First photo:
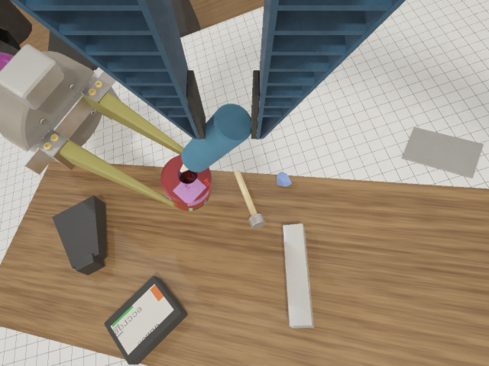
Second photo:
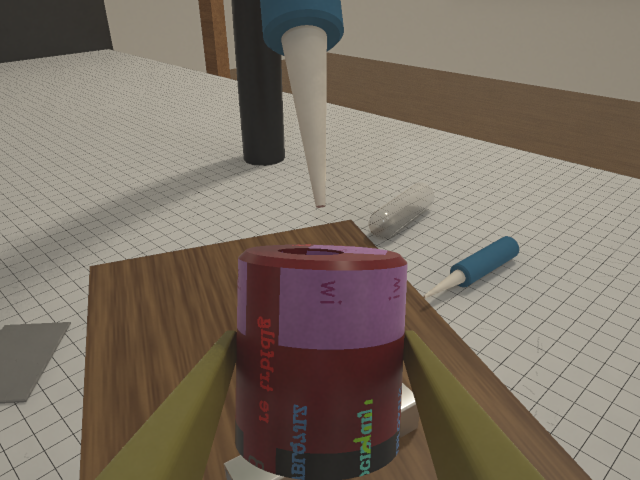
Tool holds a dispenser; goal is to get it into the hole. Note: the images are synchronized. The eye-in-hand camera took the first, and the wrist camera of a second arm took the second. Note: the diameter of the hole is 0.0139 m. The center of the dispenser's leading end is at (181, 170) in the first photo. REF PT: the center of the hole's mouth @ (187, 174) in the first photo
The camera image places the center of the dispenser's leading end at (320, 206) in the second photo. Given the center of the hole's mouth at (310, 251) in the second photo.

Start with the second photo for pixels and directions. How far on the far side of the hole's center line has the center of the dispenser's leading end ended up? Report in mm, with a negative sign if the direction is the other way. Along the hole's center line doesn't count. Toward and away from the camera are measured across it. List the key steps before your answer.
The second photo: leading end at (320, 206), hole at (310, 251)
The first photo: leading end at (181, 170), hole at (187, 174)
Let g be the gap along the axis, d the offset away from the second photo's camera, and s the offset to the right in the second photo
s ≈ 1.8 mm
In the second photo it looks 9.1 mm out along the axis: 0.99 g + 0.1 d = 9.1
In the first photo it looks 3.2 mm out along the axis: 0.25 g - 0.69 d - 0.68 s = 3.2
Solving: g = 9.5 mm, d = -3.0 mm
Answer: -3.0

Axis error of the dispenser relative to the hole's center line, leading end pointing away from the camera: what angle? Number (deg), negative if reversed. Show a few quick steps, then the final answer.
If it were straight, the dispenser would be seen about 89° from end-on
It's seen about 104° from end-on
Its rear end leans 104 - 89 = 15° away from the camera, so its leading end points towards the camera
Answer: -15

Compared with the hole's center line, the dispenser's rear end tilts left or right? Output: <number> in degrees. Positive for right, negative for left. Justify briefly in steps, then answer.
Leading end at (320, 206)
30 mm back along its center line: (307, 70)
If it were straight, that would be at (325, 54)
The difference has a component of 17.9 px left
At about 4.86 px/mm, that's 17.9 / 4.86 = 3.7 mm
Its rear end leans asin(3.7 / 30) = 7° that way, so its leading end points right
Answer: -7
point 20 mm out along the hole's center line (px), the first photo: (185, 166)
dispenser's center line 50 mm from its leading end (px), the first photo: (201, 152)
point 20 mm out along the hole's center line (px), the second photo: (313, 155)
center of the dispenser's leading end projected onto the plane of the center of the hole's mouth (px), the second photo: (319, 253)
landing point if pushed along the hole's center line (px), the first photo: (182, 174)
